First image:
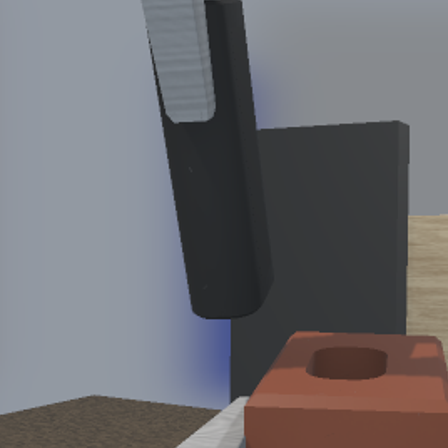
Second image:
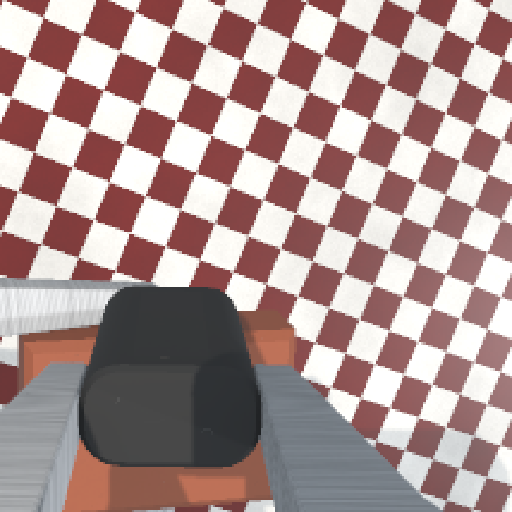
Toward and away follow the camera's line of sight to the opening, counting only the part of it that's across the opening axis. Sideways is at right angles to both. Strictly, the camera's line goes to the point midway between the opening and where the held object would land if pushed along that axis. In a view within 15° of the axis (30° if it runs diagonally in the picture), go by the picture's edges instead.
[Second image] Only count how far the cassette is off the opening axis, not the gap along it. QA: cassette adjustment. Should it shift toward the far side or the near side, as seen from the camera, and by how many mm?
Far side, 20.4 mm

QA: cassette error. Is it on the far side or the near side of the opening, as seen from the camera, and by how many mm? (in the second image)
Near side, 20.4 mm

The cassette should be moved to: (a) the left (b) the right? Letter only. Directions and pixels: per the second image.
a

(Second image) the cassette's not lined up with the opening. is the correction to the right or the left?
to the left

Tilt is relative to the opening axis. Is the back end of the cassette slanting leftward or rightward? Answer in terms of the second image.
It slants leftward.

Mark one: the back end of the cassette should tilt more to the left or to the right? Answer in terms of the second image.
right

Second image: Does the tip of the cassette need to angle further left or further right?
Further left

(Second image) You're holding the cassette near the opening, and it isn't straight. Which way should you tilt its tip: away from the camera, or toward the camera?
toward

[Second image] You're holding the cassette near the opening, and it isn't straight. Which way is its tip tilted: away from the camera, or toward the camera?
away

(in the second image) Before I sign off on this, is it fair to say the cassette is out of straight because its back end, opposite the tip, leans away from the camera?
No
